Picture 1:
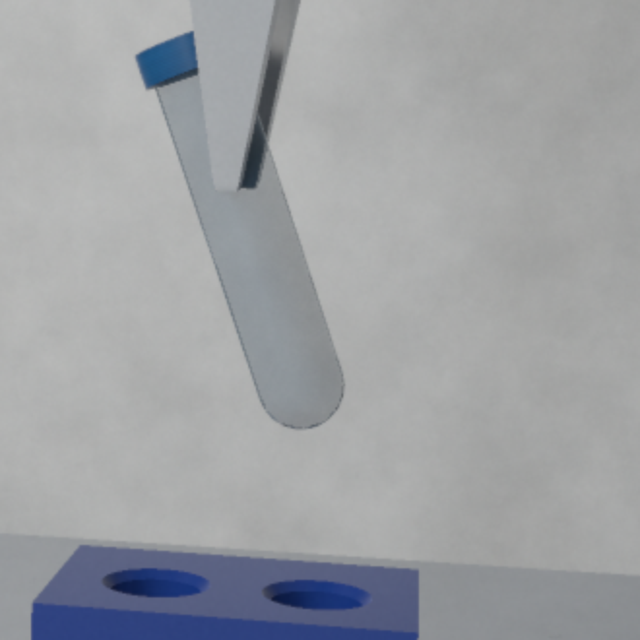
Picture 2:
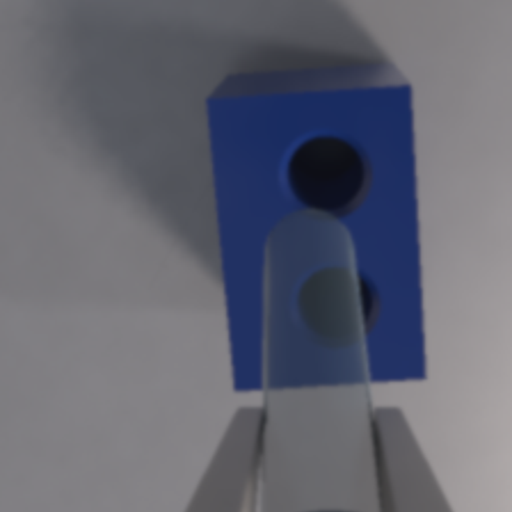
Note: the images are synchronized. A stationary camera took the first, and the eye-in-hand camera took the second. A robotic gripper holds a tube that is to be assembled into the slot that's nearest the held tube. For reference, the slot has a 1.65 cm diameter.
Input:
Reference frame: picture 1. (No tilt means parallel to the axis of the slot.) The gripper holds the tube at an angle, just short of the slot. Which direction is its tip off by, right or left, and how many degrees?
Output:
Right, 21 degrees

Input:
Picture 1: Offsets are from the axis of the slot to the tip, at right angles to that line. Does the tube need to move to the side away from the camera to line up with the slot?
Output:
No

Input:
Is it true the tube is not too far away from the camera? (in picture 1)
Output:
No

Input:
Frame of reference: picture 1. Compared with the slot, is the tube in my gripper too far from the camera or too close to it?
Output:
It's too far from the camera.

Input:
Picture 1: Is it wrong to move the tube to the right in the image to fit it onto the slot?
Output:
No
